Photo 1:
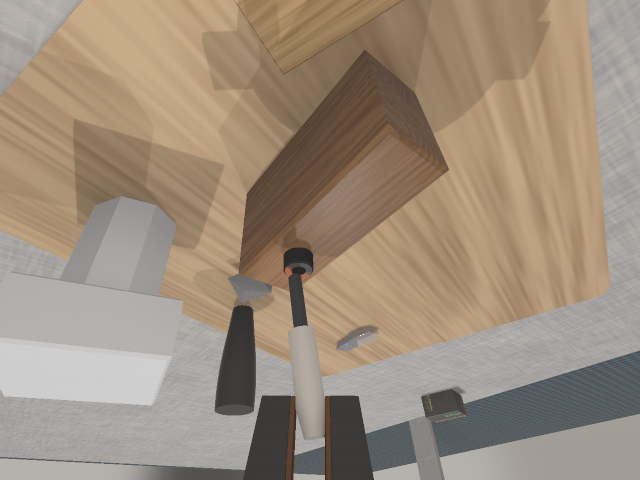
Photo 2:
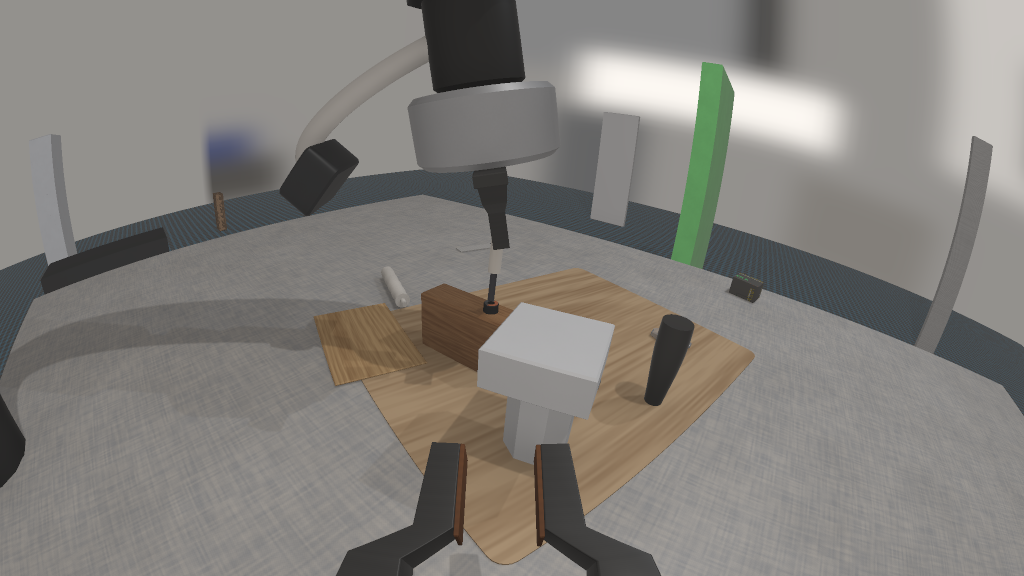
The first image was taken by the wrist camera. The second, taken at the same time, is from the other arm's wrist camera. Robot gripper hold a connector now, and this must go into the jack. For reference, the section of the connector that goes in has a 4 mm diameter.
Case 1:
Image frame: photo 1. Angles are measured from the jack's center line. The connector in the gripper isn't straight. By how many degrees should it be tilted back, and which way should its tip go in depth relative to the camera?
3°, tip away from the camera
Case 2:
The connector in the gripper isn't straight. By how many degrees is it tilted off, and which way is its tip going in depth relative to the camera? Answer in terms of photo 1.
3°, tip toward the camera
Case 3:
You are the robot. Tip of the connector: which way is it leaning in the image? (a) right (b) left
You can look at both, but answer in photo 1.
b
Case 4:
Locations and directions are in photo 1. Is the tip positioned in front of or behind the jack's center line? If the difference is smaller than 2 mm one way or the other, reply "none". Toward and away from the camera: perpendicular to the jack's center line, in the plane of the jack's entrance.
none
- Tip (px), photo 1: [294, 276]
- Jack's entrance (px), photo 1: [298, 270]
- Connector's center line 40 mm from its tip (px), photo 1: [312, 418]
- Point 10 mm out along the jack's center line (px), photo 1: [299, 299]
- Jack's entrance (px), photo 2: [491, 302]
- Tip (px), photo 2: [490, 300]
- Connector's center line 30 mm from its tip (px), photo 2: [496, 252]
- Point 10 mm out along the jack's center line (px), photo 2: [492, 287]
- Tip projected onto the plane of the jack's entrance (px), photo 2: [490, 303]
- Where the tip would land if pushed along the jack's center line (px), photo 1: [294, 270]
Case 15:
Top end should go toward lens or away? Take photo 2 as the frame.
toward
